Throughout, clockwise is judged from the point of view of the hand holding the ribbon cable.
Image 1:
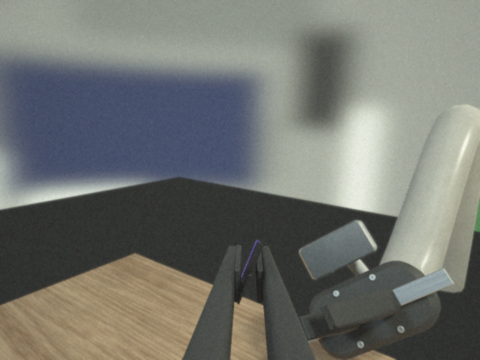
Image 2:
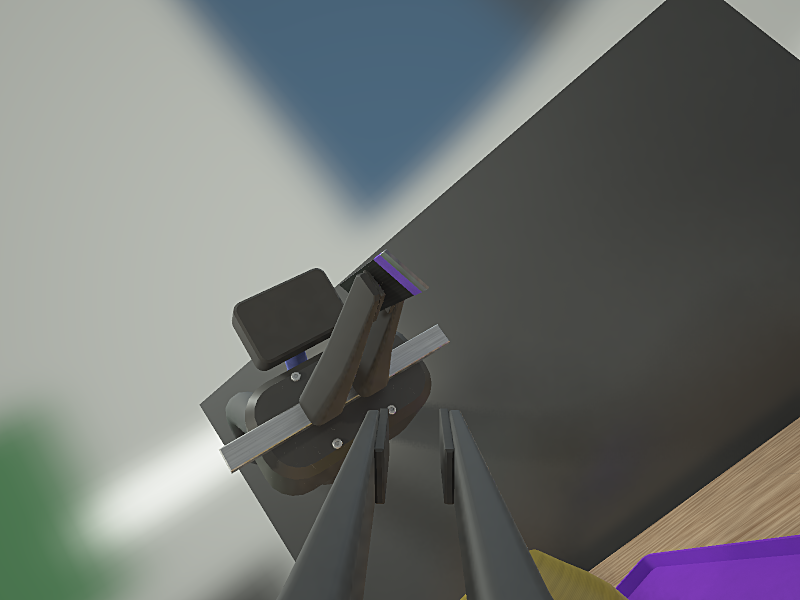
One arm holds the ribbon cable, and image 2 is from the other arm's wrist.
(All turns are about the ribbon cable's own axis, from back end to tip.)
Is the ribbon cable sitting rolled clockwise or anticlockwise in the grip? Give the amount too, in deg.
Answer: clockwise, 23 degrees
